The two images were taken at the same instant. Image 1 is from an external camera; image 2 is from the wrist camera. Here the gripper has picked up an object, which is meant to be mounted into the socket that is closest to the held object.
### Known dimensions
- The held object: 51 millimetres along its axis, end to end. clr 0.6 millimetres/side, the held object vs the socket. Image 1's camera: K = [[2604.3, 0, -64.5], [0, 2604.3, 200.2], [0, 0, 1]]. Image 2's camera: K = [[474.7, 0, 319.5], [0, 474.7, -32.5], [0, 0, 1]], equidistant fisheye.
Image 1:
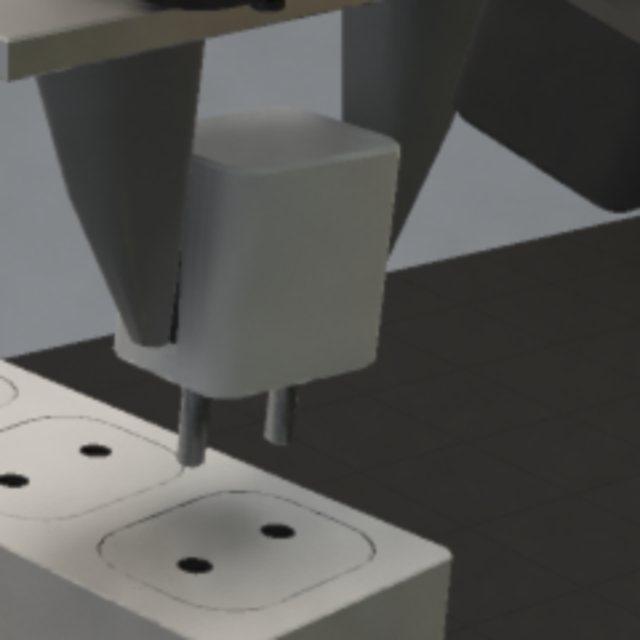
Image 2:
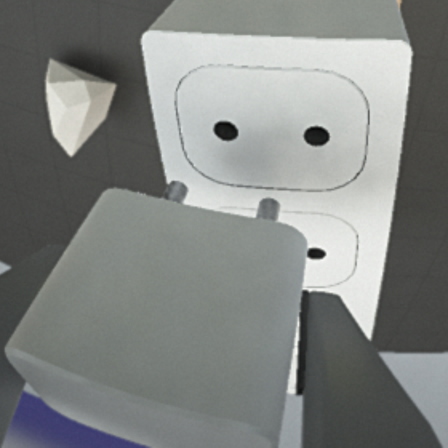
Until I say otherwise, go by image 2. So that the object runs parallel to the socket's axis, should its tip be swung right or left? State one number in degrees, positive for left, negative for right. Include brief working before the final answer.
Tip at (223, 195)
50 mm back along its center line: (141, 423)
If it were straight, that would be at (155, 427)
The difference has a component of 15.2 px left
At about 7.6 px/mm, that's 15.2 / 7.6 = 2.0 mm
Its rear end leans asin(2.0 / 50) = 2° that way, so its tip points right
=> +2
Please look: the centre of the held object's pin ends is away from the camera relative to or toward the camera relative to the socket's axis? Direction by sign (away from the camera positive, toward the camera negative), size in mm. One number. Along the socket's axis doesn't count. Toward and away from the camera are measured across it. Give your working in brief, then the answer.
Image 2: tip at (223, 195), socket at (270, 134)
Image 1: tip at (234, 451), socket at (236, 548)
Let g be the gap along the axis, d the offset away from image 2's camera, and s the offset to the right in image 2
s ≈ -5.9 mm
In image 2 it looks 14.7 mm out along the axis: 0.61 g + 0.79 d + 0.04 s = 14.7
In image 1 it looks 14.7 mm out along the axis: 0.9 g + 0.35 d - 0.25 s = 14.7
Solving: g = 10.5 mm, d = 10.8 mm
=> +10.8
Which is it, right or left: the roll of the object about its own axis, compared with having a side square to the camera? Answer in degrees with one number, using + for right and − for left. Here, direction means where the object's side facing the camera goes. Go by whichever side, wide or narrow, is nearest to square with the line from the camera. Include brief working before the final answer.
Across its tip, its midline runs from (169, 184) to (280, 205)
Square to the camera, that would run from (170, 174) to (278, 214)
So it's rolled about 15° left
=> -15
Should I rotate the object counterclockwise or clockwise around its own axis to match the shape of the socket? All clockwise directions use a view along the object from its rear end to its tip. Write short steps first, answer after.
Across its tip, its midline runs from (169, 184) to (280, 205)
Matched to the socket, that would run from (170, 187) to (280, 202)
So it's rolled about 5° clockwise
=> counterclockwise
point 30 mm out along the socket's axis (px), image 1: (251, 364)
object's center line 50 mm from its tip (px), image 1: (267, 140)
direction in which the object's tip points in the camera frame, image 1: [-0.06, 0.96, 0.29]
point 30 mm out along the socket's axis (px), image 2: (246, 243)
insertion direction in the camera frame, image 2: [0.04, -0.29, 0.96]
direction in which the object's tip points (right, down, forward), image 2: [0.09, -0.29, 0.95]
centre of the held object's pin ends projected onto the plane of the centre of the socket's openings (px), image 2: (233, 163)
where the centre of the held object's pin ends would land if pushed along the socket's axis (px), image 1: (230, 513)
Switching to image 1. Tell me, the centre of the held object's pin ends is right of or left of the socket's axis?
left
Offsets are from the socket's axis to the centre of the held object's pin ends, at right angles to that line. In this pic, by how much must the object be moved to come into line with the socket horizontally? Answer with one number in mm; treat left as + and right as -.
-1.5 mm
